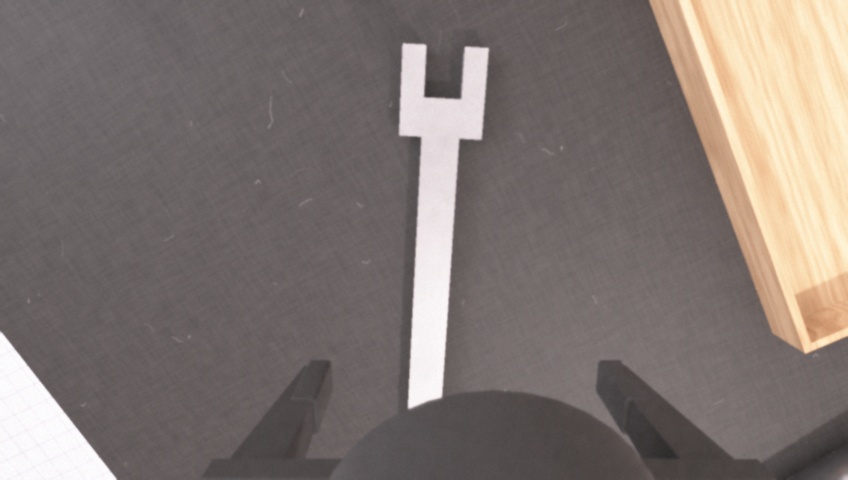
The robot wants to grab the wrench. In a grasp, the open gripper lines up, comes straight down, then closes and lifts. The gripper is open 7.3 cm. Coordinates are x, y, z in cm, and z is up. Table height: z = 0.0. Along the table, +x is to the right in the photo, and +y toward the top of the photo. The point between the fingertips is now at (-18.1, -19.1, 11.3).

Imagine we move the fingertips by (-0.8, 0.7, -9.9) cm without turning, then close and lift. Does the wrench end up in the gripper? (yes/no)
no
